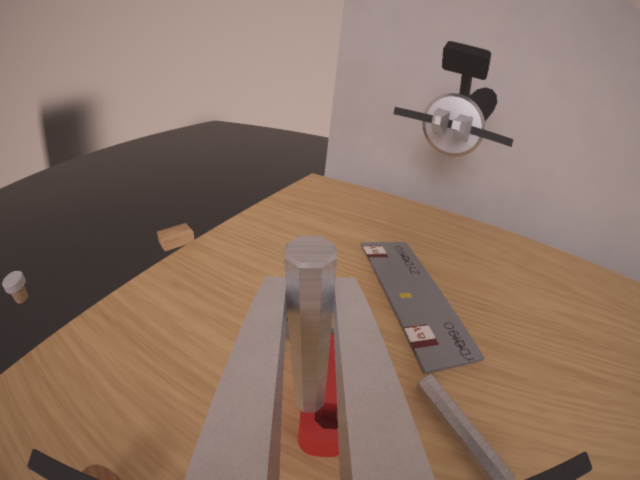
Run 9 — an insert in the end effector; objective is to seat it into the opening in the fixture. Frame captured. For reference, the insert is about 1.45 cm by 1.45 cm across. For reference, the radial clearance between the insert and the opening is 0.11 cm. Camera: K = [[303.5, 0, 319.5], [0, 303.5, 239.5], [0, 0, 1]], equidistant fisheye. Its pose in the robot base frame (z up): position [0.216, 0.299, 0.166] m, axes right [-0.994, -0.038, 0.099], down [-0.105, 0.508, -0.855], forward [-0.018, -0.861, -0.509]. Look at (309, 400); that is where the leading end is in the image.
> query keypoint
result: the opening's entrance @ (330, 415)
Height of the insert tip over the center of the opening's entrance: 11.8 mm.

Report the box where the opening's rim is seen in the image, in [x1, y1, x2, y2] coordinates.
[314, 402, 345, 429]
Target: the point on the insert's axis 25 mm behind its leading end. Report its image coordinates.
(309, 378)
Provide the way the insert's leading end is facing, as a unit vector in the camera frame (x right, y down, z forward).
[-0.03, 0.82, 0.58]
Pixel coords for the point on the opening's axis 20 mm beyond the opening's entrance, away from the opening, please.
(335, 398)
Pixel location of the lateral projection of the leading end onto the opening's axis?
(332, 406)
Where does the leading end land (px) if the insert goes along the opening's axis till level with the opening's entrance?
(308, 410)
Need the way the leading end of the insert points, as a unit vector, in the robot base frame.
[-0.07, -0.08, -0.99]
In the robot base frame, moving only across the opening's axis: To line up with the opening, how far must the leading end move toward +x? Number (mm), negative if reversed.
-12
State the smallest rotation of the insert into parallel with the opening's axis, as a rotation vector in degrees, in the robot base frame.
[5, -4, 0]
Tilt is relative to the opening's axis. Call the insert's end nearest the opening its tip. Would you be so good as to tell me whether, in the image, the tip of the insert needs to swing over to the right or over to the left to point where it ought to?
It needs to swing 3° over to the left.
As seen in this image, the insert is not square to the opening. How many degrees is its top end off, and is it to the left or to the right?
3 degrees, to the left
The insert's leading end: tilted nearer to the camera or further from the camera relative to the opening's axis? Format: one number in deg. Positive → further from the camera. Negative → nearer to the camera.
5
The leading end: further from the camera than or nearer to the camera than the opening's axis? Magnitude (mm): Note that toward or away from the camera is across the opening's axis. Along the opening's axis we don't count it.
0 mm
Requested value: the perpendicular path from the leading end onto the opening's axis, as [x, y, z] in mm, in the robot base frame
[-12.1, 2.3, 0.0]
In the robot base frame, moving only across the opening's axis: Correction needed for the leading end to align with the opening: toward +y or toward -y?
+y
